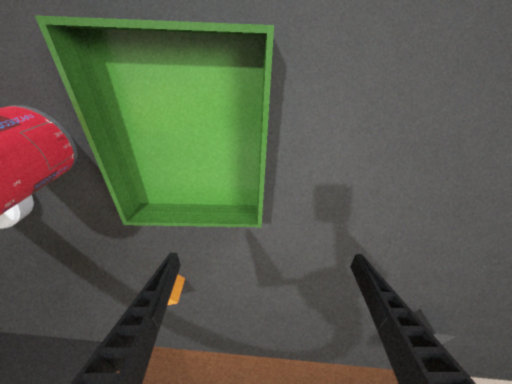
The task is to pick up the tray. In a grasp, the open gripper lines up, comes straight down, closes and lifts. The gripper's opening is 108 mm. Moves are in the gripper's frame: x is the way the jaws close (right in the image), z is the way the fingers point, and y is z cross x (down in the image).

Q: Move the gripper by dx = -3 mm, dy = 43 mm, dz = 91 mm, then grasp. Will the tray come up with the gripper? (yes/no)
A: no

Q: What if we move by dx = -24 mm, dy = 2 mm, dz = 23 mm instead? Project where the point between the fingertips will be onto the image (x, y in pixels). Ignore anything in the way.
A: (231, 234)

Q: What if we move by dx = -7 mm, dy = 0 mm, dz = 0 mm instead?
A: (255, 259)

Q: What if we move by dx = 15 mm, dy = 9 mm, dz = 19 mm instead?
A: (285, 245)

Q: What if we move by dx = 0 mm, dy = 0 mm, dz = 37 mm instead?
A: (264, 219)

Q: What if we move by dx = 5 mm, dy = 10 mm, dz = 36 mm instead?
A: (269, 230)

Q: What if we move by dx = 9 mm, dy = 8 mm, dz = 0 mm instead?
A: (279, 267)

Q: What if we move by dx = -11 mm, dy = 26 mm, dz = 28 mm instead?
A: (248, 252)

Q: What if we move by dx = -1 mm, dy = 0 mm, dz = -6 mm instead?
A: (265, 268)
